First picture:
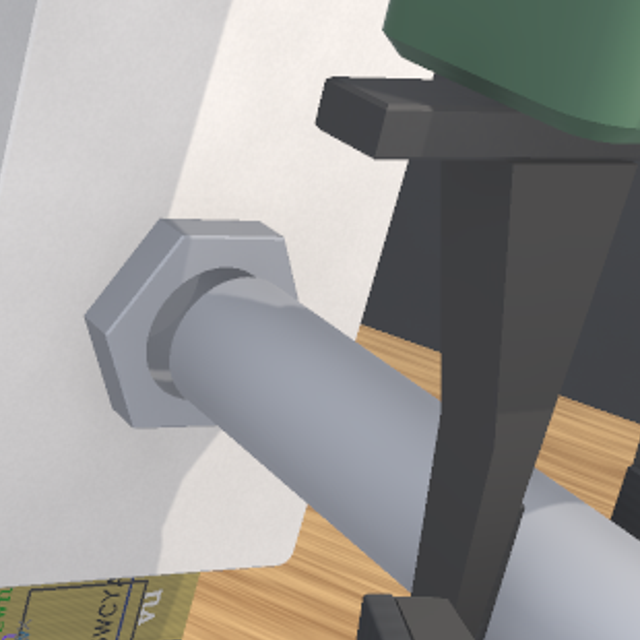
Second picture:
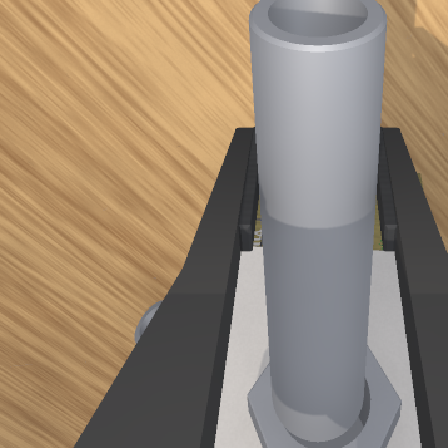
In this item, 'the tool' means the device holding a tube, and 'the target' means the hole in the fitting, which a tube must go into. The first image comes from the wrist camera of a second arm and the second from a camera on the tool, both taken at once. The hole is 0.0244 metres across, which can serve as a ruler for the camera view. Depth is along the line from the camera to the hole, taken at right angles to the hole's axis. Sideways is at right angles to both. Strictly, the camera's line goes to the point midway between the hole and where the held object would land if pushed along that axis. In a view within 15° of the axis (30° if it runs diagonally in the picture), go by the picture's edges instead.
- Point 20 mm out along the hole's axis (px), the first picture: x=279, y=389
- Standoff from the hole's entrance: 4 mm
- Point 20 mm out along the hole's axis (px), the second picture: x=324, y=349
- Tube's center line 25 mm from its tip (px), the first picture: x=323, y=414
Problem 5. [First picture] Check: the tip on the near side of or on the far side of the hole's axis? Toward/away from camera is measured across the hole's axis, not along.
Far side
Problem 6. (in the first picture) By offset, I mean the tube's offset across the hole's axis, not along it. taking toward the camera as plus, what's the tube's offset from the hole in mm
-1 mm
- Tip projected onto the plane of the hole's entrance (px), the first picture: x=218, y=332
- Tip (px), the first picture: x=231, y=343
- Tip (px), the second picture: x=317, y=389
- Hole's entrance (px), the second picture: x=324, y=397
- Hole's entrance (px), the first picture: x=209, y=334
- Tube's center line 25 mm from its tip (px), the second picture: x=317, y=327
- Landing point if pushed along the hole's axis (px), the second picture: x=317, y=398
